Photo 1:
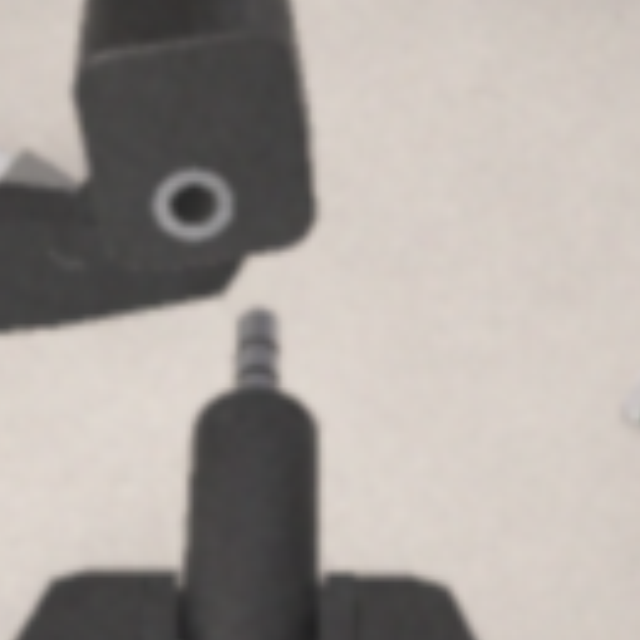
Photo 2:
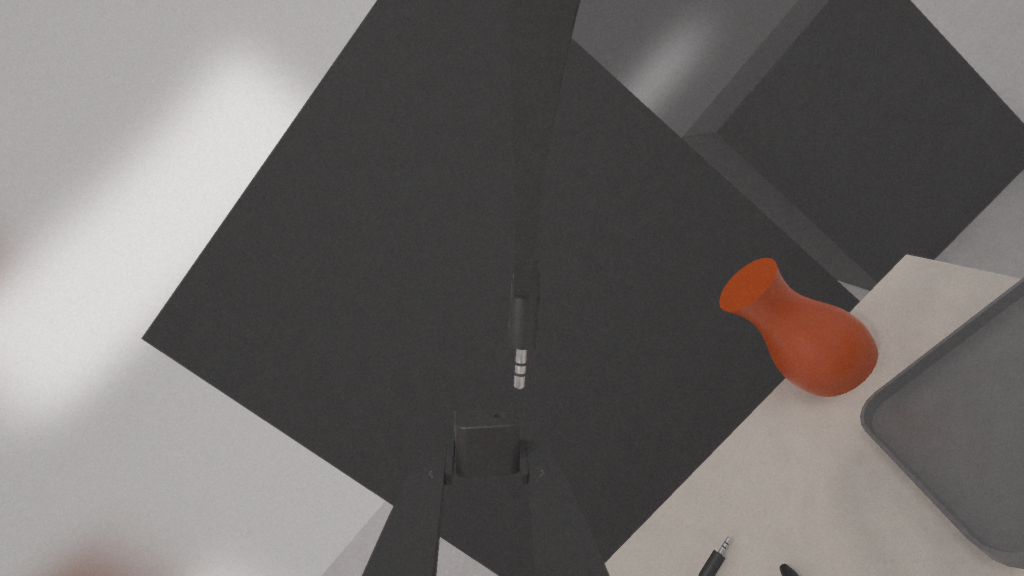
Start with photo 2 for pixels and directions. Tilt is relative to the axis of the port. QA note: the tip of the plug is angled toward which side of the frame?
Left
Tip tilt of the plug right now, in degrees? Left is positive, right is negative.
+5°
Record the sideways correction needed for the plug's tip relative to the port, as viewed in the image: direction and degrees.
Right, 5°
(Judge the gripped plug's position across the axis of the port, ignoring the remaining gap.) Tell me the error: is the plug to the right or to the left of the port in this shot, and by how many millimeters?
To the right, 6.4 millimeters
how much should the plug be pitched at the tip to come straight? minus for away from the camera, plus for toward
+2°
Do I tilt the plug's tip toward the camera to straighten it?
Yes.
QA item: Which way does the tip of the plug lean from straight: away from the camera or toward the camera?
The tip leans 2° away from the camera.
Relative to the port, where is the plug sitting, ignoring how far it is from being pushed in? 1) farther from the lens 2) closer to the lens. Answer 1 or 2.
1
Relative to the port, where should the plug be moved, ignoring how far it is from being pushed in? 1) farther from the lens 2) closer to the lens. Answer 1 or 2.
2
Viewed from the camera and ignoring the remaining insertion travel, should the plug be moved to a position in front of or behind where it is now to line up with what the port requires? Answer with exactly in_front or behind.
in_front
